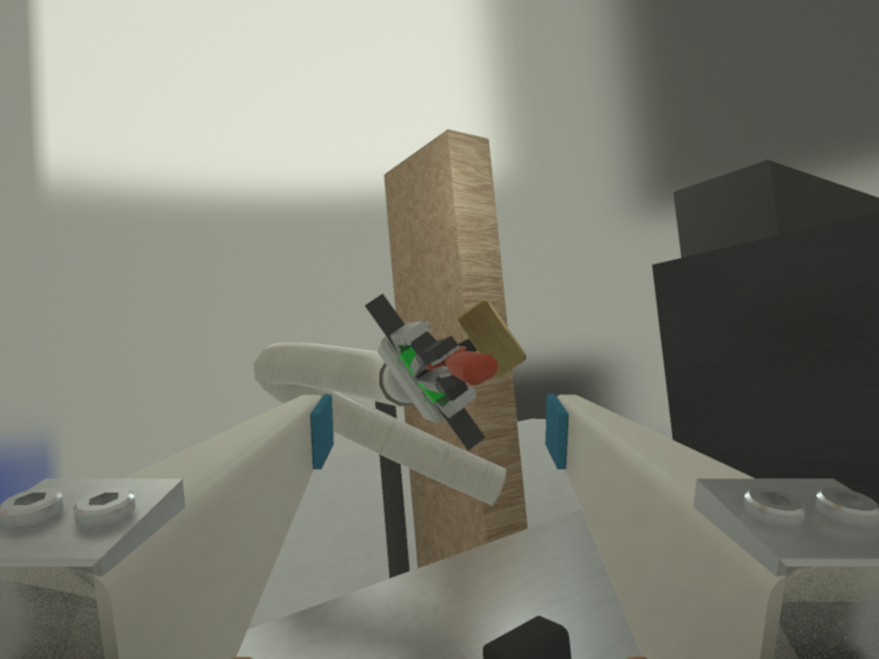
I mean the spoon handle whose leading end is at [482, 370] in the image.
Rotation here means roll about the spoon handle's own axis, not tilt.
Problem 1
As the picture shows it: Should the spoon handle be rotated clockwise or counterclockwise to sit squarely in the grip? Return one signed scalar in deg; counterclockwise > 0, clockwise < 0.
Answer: 6
